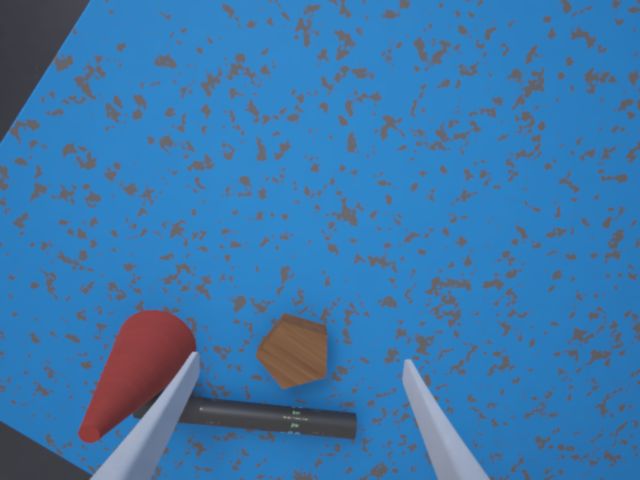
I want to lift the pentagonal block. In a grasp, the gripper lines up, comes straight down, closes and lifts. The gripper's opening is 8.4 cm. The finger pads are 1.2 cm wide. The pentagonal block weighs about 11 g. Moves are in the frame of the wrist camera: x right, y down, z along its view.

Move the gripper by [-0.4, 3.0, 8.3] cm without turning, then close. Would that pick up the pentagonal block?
Yes.
